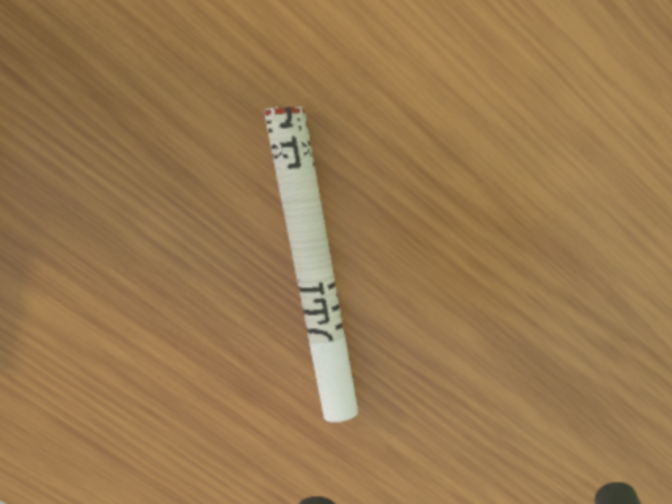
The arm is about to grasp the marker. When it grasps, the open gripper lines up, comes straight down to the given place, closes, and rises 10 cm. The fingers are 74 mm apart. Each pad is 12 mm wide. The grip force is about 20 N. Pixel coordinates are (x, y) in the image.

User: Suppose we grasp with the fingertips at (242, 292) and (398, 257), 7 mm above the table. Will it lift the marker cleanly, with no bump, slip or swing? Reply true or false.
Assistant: true
